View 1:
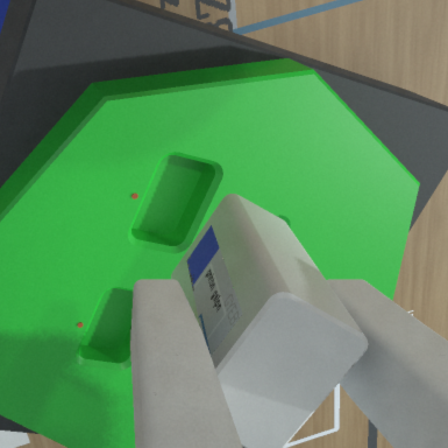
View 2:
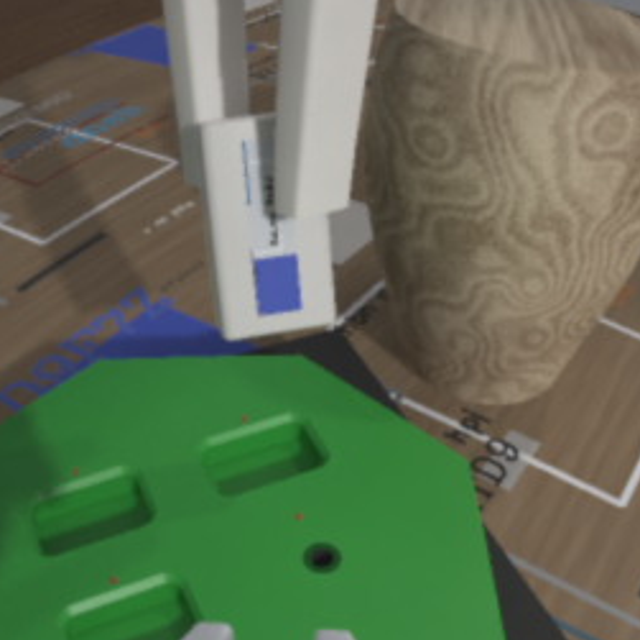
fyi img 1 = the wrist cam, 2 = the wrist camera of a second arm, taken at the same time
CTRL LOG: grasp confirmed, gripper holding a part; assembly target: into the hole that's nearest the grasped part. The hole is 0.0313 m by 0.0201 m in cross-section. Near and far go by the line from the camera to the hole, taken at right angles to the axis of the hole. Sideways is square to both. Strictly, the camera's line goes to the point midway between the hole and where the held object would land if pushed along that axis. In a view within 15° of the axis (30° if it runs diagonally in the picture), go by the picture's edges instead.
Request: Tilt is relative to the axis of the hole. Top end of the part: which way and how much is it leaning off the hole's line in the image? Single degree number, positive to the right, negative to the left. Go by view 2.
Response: -5°

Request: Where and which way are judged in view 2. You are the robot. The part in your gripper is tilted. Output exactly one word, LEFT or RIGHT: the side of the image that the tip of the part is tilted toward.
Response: RIGHT

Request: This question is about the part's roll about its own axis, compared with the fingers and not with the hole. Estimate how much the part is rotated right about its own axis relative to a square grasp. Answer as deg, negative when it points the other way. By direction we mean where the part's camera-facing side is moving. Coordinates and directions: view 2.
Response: -28

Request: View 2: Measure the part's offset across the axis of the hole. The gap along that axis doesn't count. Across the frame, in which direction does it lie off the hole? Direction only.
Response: right

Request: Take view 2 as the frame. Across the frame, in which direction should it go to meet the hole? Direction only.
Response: left

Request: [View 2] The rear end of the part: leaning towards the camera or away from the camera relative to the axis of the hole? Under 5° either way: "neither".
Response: Away

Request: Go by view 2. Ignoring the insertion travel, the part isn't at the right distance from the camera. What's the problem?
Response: It's too far from the camera.

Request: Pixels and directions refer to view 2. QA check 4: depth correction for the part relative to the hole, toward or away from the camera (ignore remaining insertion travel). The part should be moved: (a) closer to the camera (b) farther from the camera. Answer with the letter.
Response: a

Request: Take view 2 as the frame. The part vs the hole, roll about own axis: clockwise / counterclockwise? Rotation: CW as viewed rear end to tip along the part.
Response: Clockwise

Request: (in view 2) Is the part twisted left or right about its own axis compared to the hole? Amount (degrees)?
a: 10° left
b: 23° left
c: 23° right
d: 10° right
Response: a

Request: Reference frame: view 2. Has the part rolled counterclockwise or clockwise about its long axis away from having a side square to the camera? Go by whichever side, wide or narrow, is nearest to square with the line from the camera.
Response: Counterclockwise
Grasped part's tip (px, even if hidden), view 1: x=227, y=252
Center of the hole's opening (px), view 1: x=175, y=204
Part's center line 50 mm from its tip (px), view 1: x=271, y=370
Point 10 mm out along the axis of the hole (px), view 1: x=187, y=220
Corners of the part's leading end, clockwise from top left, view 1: x=229, y=192, x=287, y=224, x=225, y=309, x=170, y=278
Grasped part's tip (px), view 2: x=275, y=323
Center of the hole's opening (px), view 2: x=262, y=452
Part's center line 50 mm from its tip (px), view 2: x=255, y=126
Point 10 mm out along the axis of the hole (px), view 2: x=261, y=427
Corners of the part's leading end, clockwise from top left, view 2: x=217, y=324, x=319, y=307, x=335, y=323, x=226, y=341
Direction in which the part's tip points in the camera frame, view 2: [0.06, 0.87, 0.49]
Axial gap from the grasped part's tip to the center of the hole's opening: 39.4 mm
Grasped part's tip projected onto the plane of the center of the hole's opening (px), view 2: x=277, y=433
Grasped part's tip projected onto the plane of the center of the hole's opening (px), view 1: x=168, y=183
